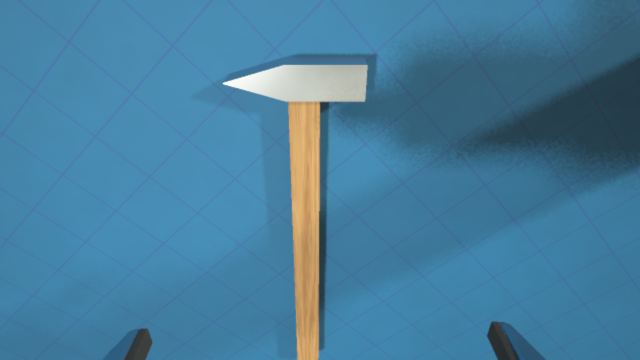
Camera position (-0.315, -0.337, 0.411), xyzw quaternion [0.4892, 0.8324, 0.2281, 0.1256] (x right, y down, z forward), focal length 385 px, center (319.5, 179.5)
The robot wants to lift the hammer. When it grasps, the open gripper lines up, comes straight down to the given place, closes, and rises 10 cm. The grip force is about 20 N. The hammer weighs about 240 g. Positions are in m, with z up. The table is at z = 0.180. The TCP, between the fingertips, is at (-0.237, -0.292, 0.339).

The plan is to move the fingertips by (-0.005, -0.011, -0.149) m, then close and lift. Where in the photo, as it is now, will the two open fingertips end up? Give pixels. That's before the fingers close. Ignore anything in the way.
(226, 112) and (382, 110)

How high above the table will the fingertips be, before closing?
0.010 m

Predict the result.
It's held firmly, and lifts cleanly.
